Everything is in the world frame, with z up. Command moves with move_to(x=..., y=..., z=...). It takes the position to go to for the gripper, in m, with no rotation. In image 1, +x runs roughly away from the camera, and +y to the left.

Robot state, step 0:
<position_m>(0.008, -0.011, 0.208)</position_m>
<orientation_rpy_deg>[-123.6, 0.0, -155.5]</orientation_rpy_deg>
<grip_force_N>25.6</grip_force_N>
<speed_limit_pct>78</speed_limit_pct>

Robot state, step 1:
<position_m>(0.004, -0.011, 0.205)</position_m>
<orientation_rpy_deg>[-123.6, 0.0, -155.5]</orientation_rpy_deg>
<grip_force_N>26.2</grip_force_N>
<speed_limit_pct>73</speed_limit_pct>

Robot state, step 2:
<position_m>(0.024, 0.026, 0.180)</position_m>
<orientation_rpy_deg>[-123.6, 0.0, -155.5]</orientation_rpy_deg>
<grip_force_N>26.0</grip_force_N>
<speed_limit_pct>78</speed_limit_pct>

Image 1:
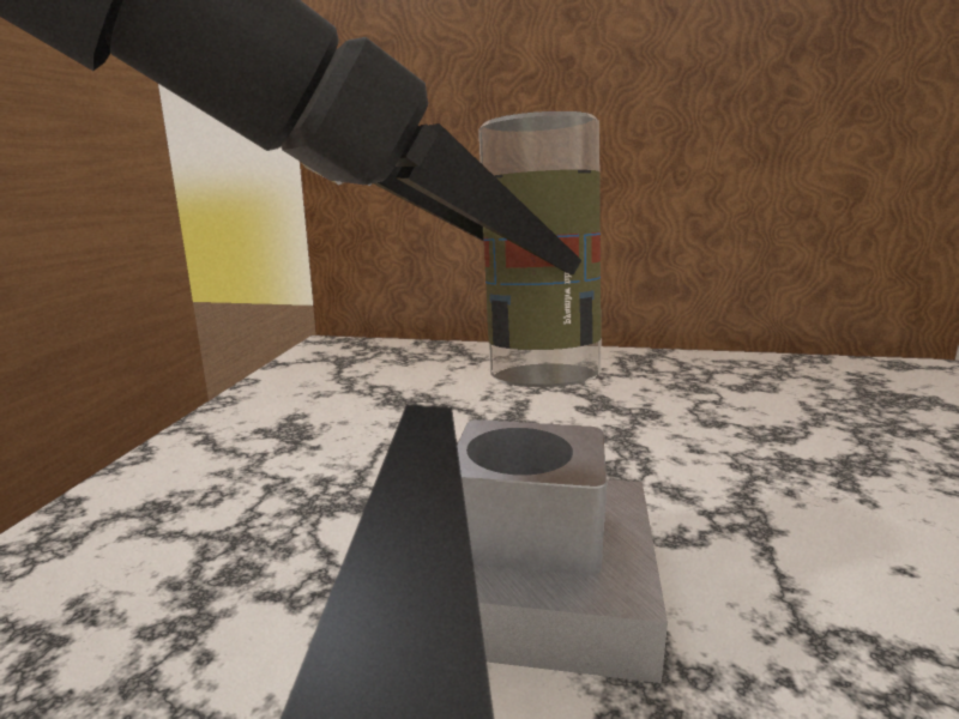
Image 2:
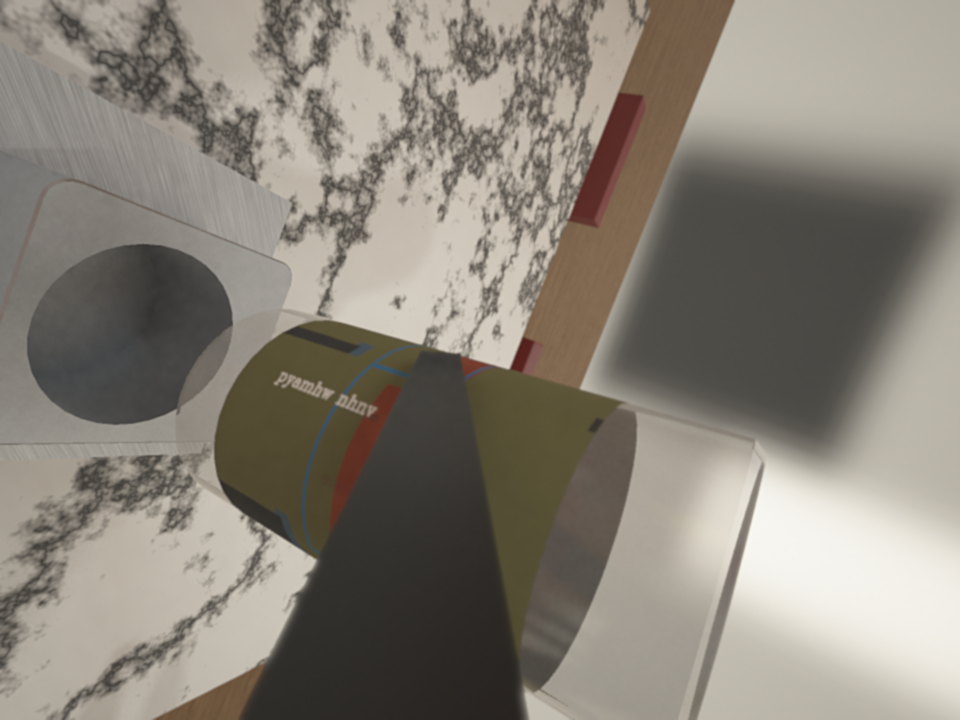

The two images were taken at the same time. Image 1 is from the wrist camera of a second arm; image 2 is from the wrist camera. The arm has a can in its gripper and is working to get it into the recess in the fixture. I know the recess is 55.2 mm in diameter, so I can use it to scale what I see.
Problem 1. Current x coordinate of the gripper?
0.024 m
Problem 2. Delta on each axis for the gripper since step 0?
(0.016, 0.037, -0.028)
